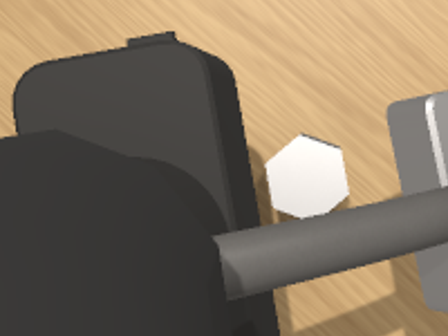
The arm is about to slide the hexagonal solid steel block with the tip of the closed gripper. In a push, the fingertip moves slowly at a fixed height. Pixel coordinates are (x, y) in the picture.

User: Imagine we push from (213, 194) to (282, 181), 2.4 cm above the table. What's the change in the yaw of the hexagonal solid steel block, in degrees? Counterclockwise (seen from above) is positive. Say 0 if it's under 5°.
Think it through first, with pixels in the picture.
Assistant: In the picture, it goes mostly right.
The center of mass is at (308, 175).
The push's line passes through the center of mass.
Pushing right, through the center of mass, slides it with almost no turn.
Answer: 0
